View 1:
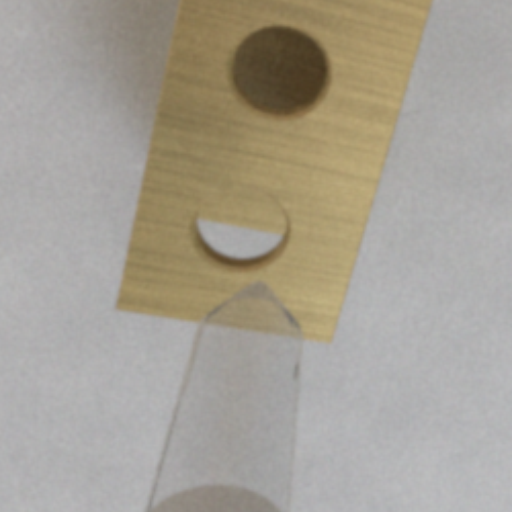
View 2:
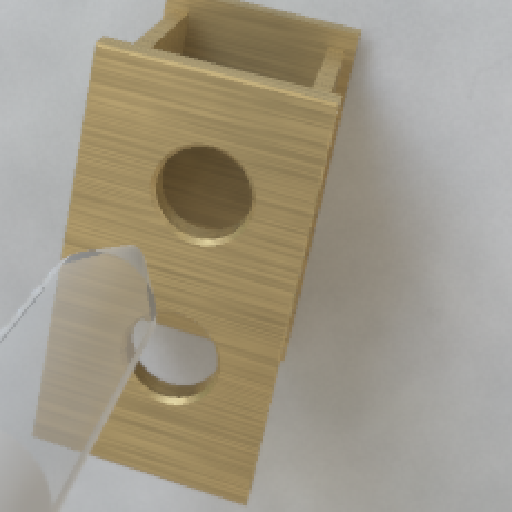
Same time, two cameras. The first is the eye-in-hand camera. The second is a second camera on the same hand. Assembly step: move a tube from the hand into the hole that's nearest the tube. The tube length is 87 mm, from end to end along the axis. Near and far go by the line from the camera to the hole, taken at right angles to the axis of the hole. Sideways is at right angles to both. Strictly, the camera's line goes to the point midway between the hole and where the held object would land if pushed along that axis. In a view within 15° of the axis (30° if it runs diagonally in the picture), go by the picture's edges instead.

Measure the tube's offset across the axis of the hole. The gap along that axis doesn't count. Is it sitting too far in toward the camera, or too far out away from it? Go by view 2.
Too far out away from it
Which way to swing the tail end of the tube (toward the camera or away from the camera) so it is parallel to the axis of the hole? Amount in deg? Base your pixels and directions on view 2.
Away, 2°
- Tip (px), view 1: (258, 291)
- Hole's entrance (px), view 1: (240, 229)
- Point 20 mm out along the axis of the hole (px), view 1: (226, 291)
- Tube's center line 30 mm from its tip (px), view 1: (232, 439)
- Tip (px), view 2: (131, 257)
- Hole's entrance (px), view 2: (202, 195)
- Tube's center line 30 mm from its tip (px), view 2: (38, 397)
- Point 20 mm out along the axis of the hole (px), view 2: (165, 260)
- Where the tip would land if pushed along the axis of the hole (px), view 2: (173, 193)
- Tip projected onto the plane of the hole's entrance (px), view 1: (268, 230)
